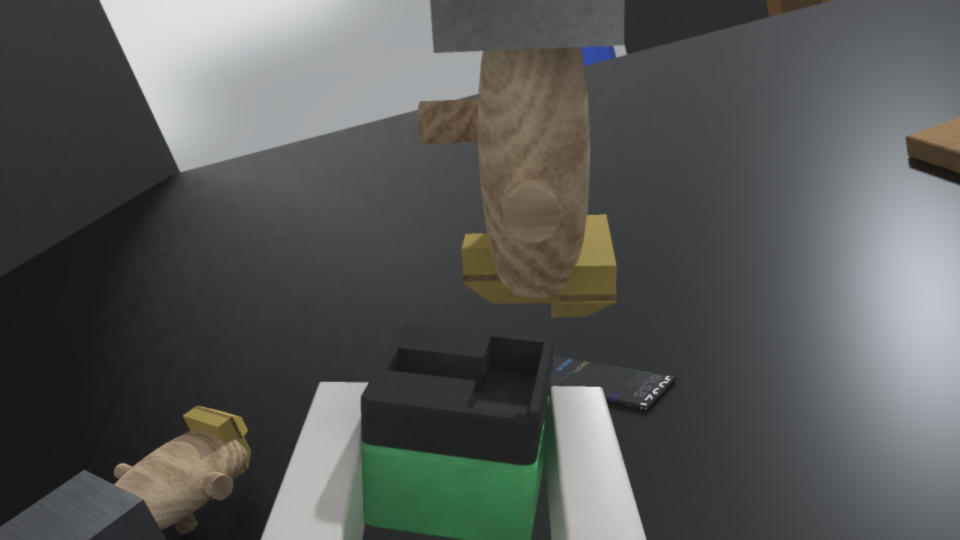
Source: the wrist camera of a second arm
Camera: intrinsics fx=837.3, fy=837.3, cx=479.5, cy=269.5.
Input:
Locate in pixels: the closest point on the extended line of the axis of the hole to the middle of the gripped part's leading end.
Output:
(466, 296)

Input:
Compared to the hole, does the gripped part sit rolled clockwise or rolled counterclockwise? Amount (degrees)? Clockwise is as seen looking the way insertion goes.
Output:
Counterclockwise, 5.3°

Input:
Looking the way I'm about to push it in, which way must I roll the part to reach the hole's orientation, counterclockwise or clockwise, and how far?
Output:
Clockwise, 5.3°.

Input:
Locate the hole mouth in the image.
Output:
(463, 367)

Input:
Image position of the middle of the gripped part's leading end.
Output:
(538, 297)

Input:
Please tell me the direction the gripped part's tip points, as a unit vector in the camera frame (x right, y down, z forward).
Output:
[0.05, 0.93, 0.37]

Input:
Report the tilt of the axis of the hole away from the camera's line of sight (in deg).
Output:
60.9°

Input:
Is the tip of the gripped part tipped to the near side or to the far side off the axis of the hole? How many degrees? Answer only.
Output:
Near side, 0.3°

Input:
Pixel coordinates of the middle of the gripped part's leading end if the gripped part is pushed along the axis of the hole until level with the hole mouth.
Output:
(533, 367)

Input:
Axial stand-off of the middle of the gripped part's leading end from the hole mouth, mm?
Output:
12.4 mm

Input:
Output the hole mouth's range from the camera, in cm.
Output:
13.5 cm

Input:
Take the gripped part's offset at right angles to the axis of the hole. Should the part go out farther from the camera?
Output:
No

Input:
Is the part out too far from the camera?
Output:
Yes

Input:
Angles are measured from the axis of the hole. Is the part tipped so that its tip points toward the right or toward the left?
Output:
Its tip points toward the right.

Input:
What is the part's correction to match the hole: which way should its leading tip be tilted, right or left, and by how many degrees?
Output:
Left, 5.1 degrees
